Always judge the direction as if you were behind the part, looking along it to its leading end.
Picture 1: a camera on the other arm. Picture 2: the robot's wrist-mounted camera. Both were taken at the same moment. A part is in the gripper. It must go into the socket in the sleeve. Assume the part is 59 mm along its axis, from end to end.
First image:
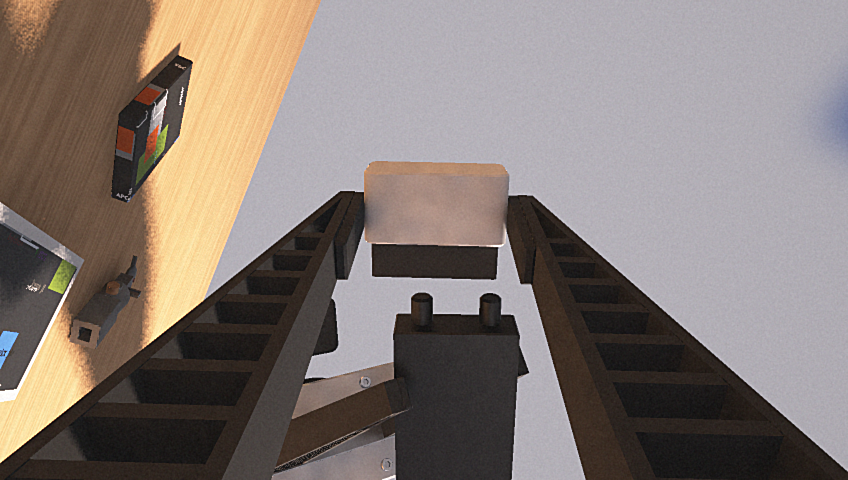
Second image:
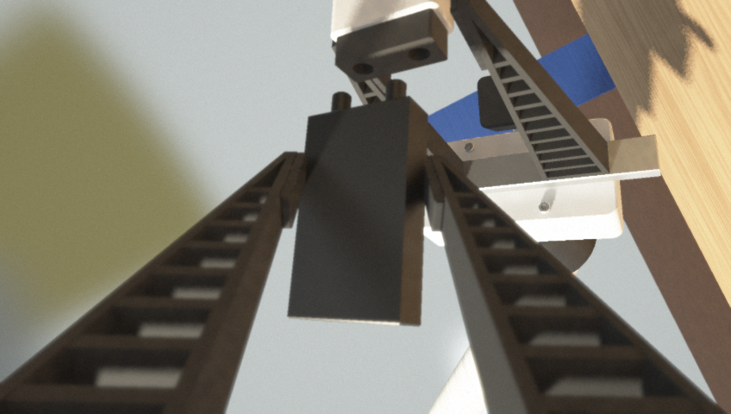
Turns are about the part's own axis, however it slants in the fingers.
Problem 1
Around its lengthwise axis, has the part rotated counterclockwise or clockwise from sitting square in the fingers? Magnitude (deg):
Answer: Counterclockwise, 31 deg
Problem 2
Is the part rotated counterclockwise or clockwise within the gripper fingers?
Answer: Counterclockwise
